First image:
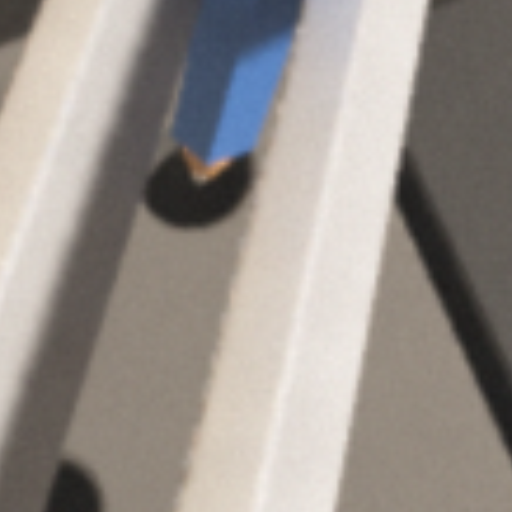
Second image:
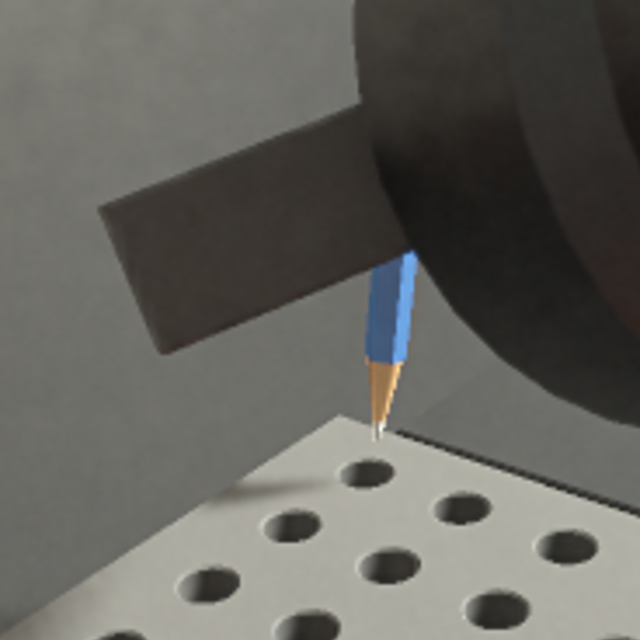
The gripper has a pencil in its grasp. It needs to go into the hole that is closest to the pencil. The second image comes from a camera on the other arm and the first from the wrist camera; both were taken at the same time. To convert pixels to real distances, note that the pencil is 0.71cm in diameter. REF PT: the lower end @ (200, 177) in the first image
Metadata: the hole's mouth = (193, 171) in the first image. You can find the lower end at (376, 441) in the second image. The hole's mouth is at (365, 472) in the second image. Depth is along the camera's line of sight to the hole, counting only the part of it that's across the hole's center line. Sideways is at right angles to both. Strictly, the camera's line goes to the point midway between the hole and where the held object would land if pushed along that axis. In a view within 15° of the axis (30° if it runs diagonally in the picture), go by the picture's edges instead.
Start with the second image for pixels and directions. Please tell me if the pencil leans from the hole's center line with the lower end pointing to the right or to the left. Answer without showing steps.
Left

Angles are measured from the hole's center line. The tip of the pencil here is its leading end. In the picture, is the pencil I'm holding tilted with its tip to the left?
Yes

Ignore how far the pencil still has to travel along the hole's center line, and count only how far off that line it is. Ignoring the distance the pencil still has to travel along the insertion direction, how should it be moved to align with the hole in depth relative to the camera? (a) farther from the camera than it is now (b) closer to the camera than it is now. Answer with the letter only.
a

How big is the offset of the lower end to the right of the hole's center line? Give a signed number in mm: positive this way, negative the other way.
+2.3

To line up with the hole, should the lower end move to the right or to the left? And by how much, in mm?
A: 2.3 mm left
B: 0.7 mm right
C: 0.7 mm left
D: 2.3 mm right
A

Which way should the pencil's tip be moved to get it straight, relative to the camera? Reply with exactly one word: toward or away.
away

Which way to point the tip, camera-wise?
Away from the camera.
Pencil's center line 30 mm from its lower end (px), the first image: (234, 58)
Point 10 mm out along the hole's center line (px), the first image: (185, 136)
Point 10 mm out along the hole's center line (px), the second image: (362, 423)
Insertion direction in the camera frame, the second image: [0.06, 0.84, 0.54]
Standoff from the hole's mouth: 7.4 mm
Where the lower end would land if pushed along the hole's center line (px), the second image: (378, 477)
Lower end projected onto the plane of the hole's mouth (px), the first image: (205, 202)

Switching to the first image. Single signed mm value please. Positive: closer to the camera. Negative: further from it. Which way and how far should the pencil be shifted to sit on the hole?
-2.9

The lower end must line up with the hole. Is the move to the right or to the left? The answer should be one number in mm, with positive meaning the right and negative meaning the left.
-0.5

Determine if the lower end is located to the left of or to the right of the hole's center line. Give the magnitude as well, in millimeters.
Right, 0.5 mm
